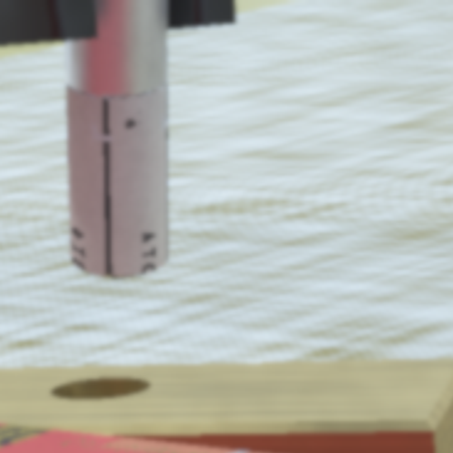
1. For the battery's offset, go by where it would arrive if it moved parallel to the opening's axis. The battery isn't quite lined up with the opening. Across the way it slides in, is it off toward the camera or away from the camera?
toward
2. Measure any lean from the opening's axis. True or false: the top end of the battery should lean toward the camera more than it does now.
False
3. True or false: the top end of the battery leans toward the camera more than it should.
True
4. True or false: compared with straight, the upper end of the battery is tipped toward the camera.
True
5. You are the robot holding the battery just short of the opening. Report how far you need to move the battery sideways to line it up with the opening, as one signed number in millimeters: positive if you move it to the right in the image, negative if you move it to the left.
-3.0 mm
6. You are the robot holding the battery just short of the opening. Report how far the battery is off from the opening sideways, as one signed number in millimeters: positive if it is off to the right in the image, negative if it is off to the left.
+3.0 mm
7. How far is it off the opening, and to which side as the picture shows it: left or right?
3.0 mm to the right
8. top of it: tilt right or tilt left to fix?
left
